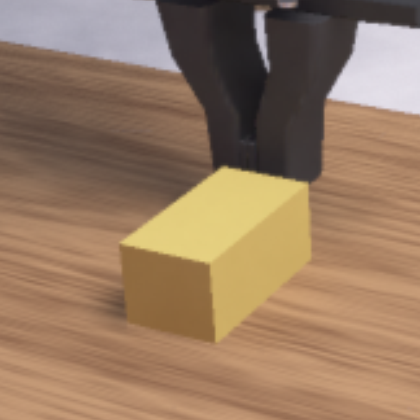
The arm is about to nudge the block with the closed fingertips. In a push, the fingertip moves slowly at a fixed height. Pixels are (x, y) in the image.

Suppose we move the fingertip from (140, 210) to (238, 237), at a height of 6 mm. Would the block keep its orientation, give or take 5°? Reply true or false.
false
